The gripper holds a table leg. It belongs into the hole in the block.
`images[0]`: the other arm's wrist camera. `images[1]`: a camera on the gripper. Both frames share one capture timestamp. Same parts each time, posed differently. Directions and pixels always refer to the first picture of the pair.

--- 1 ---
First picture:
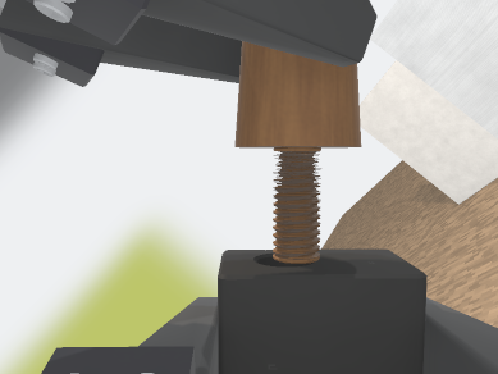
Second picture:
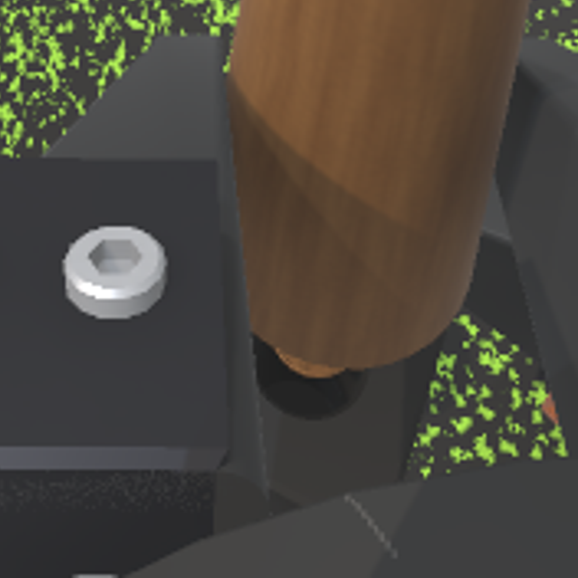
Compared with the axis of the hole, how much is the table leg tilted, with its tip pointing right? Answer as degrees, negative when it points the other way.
0
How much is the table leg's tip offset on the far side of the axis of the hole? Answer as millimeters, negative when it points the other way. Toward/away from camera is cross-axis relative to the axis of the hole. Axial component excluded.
0.4
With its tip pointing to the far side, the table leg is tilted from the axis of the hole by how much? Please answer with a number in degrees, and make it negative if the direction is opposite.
0
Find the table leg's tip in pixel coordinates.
(296, 258)
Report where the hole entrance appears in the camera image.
(284, 259)

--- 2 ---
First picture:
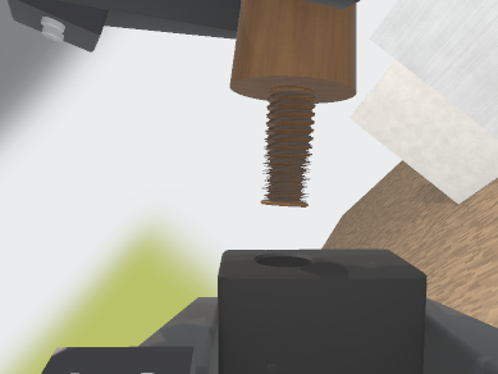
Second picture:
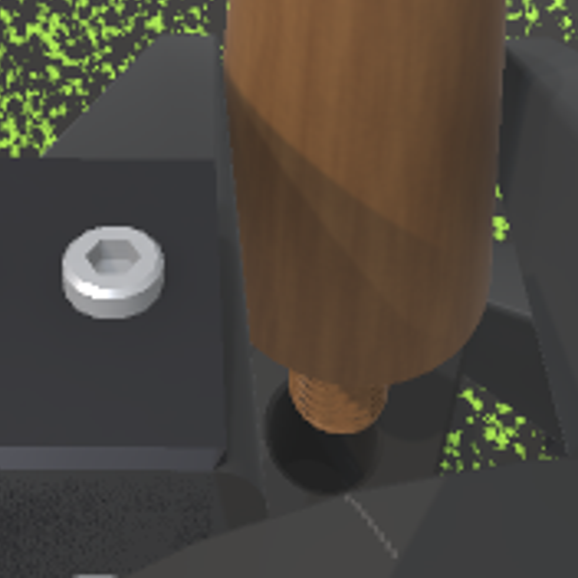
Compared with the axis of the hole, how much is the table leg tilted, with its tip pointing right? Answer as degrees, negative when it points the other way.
-4
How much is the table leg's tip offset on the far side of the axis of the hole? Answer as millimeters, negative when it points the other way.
-0.7
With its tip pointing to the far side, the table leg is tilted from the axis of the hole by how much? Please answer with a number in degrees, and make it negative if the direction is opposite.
-4
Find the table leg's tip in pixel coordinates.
(284, 205)
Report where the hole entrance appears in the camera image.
(284, 259)

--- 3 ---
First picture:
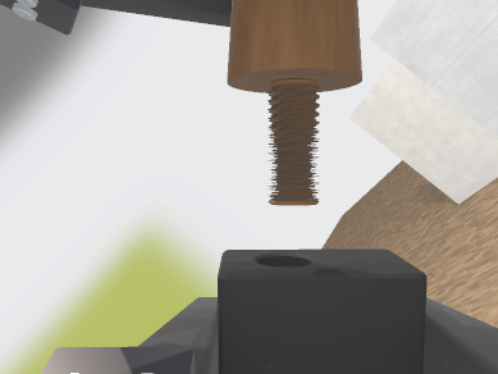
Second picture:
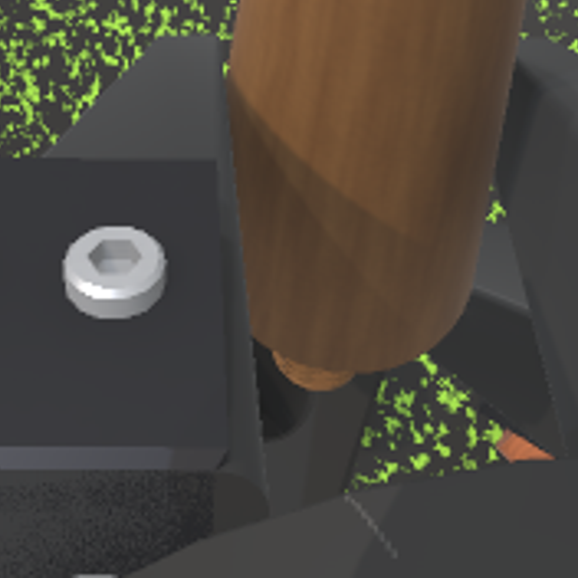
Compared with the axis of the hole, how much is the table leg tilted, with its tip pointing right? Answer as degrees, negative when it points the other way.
0
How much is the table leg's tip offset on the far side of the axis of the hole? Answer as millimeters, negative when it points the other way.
-4.9
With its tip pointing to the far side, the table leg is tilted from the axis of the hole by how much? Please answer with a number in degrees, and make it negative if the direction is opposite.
-2
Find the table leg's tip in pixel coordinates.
(293, 203)
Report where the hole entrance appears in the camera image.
(284, 259)

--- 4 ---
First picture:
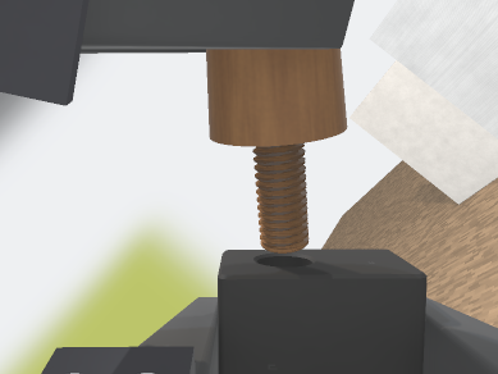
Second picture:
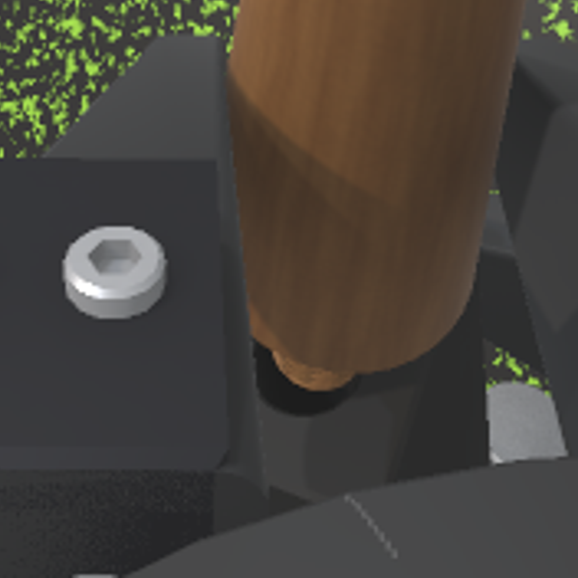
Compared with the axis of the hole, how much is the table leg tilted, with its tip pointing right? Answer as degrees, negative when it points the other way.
4
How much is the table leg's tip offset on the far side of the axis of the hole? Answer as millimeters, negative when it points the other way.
-1.9
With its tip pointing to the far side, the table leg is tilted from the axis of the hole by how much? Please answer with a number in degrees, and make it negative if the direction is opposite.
14
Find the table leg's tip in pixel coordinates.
(284, 243)
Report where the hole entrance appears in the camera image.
(284, 259)

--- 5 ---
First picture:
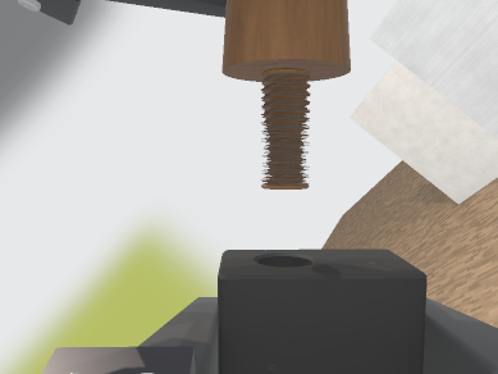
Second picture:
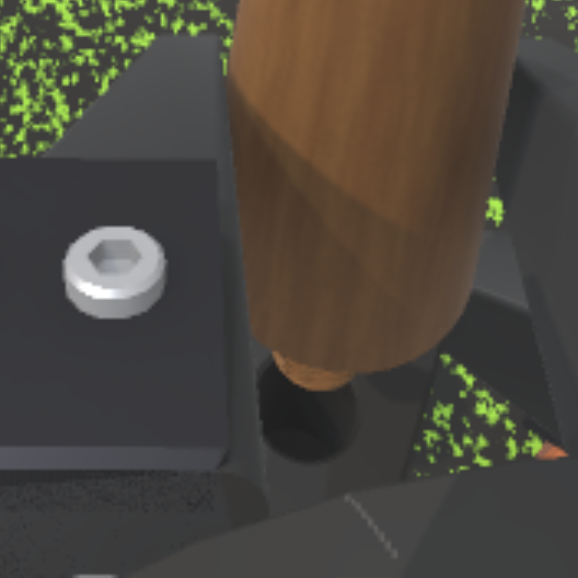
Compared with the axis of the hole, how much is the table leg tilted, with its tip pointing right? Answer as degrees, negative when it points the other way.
0
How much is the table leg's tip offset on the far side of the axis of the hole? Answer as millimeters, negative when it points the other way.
0.0
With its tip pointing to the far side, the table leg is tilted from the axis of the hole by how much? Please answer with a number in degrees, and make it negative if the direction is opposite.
0
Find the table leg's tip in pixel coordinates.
(284, 188)
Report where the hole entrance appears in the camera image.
(284, 259)
